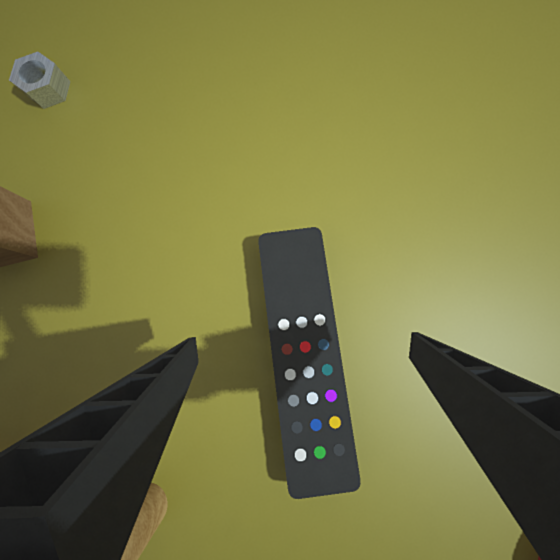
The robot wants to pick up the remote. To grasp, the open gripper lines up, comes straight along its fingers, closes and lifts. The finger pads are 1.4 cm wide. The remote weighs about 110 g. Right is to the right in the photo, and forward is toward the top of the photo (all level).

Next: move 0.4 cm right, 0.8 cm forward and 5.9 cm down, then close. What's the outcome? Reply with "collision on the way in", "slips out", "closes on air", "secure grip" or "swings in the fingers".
secure grip

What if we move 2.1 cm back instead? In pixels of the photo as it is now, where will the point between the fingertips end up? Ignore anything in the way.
(304, 393)

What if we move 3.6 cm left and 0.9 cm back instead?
(228, 366)

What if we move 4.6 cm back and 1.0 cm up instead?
(306, 458)

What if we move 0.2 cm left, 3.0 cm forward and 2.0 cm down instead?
(296, 292)

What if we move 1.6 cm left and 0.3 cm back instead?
(271, 354)

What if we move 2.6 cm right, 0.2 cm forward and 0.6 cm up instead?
(359, 344)

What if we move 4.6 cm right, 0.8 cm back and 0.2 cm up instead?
(401, 364)

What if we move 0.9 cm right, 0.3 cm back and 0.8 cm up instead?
(325, 355)
